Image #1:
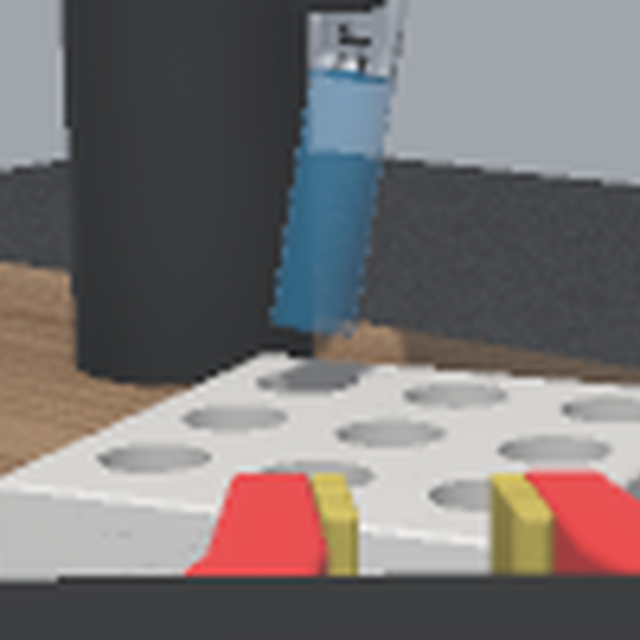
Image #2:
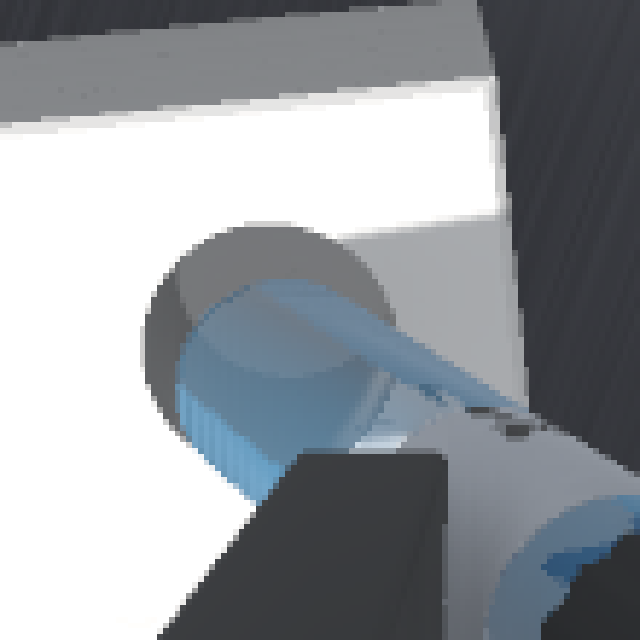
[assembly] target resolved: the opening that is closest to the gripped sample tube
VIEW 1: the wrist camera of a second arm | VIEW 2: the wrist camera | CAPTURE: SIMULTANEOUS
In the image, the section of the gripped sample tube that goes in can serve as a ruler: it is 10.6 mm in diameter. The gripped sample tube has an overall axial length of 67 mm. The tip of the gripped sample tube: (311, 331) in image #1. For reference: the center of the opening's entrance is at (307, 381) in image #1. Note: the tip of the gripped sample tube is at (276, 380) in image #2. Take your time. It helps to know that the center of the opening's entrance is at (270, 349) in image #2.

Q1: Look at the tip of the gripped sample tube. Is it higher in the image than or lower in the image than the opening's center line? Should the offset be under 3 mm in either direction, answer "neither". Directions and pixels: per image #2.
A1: neither
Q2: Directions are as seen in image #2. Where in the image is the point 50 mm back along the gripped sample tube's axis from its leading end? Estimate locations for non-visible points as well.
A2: (623, 636)
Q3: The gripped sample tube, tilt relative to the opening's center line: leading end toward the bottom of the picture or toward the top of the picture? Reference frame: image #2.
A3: Up
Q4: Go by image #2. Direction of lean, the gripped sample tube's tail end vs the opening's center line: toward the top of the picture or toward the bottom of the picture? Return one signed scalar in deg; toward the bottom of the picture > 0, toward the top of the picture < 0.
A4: 2
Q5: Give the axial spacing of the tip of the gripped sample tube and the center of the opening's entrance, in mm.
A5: 6.5 mm
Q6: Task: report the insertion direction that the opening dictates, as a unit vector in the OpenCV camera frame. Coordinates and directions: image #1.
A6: [0.03, 0.98, 0.21]
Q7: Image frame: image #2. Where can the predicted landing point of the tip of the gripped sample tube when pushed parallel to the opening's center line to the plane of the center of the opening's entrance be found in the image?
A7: (280, 359)
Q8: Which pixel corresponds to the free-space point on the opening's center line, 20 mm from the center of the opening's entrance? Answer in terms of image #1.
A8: (304, 227)
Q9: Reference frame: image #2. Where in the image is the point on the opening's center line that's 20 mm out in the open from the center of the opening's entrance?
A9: (255, 419)
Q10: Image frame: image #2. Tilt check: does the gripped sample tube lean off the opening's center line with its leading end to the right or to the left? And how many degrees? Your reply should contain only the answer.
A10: Left, 17 deg
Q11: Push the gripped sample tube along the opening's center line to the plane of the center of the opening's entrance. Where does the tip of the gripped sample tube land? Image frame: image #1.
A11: (312, 381)
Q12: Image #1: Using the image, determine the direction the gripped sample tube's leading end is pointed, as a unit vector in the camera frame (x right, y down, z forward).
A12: [-0.16, 0.99, -0.01]
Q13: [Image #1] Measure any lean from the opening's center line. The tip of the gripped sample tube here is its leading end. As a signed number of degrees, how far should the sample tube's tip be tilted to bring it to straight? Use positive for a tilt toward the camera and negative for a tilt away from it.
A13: -14°
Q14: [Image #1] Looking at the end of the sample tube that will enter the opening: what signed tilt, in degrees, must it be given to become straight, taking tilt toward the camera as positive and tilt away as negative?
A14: -14°
